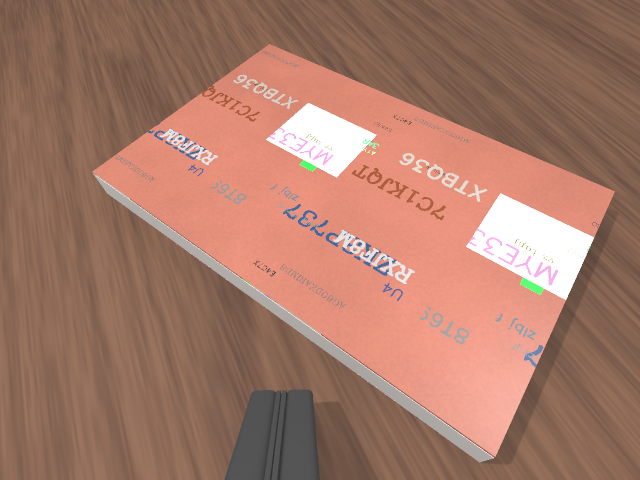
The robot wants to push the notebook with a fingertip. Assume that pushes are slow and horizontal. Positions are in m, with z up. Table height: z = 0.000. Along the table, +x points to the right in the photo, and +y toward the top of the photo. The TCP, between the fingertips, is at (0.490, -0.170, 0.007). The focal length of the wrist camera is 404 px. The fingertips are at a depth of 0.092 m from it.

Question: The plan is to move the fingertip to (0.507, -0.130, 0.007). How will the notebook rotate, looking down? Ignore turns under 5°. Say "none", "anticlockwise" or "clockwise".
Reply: anticlockwise

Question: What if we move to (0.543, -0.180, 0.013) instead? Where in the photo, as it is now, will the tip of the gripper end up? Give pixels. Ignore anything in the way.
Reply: (543, 453)
